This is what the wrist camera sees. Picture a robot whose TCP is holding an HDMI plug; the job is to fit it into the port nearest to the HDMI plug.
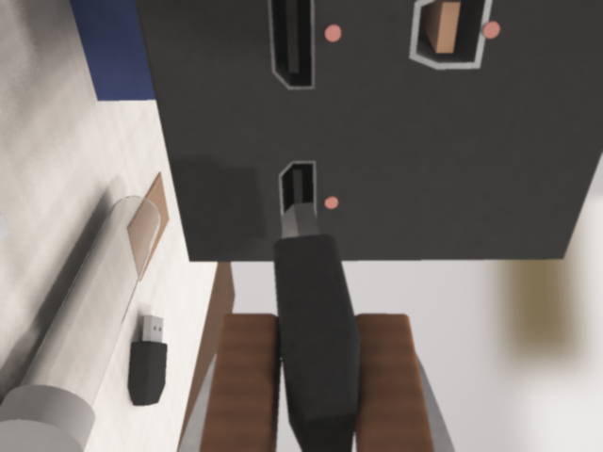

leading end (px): x=297, y=239
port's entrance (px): x=298, y=202
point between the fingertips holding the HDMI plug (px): x=315, y=339
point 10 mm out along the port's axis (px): x=296, y=241
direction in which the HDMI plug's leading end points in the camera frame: [-0.12, -0.68, 0.73]
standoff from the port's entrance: 10 mm
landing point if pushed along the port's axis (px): x=298, y=201
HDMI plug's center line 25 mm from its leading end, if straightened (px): x=291, y=384

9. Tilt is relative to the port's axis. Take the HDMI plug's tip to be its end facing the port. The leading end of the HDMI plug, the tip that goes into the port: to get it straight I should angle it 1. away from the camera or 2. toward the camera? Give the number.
1

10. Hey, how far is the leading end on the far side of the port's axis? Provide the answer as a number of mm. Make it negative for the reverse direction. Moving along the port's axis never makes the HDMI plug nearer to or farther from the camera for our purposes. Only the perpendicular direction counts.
0

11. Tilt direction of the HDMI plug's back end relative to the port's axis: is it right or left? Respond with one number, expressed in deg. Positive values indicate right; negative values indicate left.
8

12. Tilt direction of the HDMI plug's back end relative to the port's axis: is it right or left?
right
